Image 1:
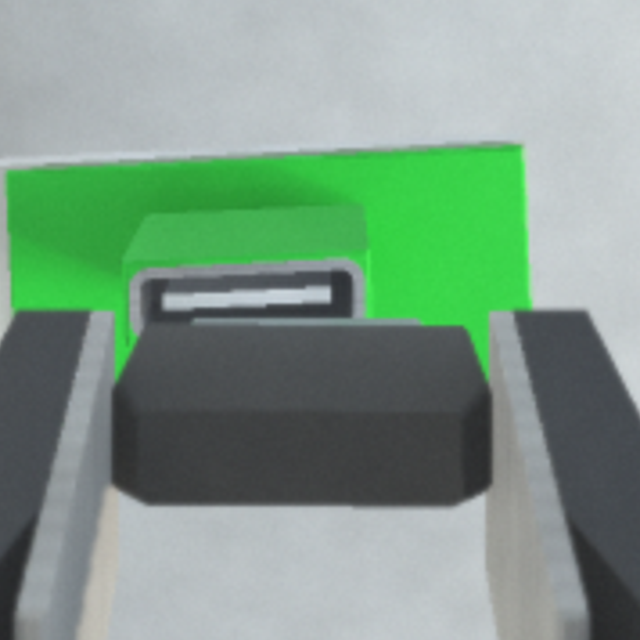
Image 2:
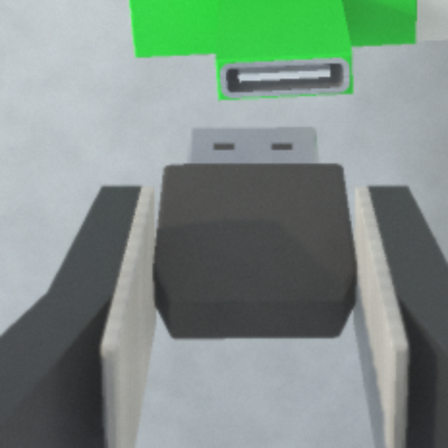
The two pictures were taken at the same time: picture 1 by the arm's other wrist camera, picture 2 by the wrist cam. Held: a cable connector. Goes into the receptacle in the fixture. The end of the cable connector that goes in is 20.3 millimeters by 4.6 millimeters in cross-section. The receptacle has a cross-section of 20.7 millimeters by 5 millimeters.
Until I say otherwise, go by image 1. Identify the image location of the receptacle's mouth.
(247, 300)
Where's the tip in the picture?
(306, 344)
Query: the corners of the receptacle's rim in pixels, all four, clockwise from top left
(139, 279), (352, 269), (355, 320), (141, 331)
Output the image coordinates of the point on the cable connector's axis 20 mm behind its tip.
(303, 395)
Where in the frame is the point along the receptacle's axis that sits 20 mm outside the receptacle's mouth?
(238, 349)
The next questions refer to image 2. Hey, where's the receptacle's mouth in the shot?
(284, 77)
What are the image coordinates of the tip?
(252, 138)
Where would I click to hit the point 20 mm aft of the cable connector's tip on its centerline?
(254, 220)
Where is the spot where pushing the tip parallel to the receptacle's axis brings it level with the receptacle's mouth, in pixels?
(251, 79)
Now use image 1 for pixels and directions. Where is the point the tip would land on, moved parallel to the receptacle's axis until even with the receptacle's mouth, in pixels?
(307, 297)
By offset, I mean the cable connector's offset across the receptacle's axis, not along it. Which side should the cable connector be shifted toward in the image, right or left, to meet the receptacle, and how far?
Left, 5.9 mm
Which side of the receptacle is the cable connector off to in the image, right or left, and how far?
Right, 5.9 mm
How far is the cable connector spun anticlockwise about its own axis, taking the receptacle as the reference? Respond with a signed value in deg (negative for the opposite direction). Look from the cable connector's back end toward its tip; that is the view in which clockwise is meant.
-3
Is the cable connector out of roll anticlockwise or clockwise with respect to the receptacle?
Clockwise
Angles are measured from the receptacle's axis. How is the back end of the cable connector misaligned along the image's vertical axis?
Tilted up
